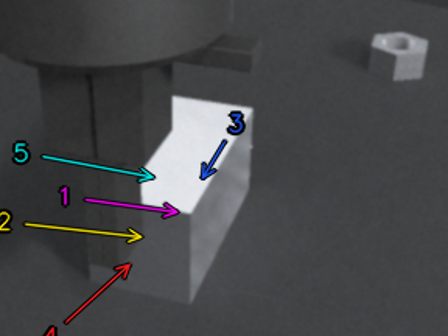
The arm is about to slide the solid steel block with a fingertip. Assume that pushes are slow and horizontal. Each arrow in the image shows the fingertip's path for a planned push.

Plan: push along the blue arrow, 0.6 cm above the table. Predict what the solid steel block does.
It slides along with almost no turn.
